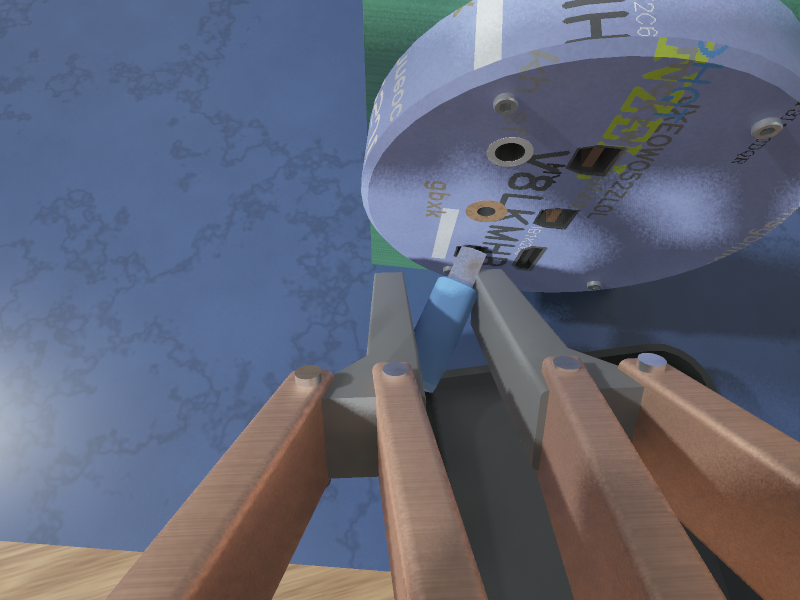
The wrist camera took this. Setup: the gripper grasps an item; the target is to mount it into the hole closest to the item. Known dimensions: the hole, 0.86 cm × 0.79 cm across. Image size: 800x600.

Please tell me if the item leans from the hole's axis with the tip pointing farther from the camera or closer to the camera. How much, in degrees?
3.7° farther

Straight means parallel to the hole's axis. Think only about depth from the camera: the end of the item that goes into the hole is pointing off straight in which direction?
Away from the camera

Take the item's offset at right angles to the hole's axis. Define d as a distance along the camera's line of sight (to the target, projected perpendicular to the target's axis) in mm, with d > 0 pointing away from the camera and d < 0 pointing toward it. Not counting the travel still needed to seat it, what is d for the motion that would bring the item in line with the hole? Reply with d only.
4

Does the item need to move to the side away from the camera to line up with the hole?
Yes

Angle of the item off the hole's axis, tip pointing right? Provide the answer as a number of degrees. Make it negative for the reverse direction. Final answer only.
+18.7

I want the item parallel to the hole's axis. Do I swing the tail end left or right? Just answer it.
Right

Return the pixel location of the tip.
[472, 254]

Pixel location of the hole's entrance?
[470, 252]

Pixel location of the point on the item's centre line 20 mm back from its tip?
[445, 314]

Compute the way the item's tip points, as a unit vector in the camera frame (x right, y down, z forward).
[0.42, -0.84, 0.34]

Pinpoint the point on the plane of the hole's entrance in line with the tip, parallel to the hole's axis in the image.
[472, 246]
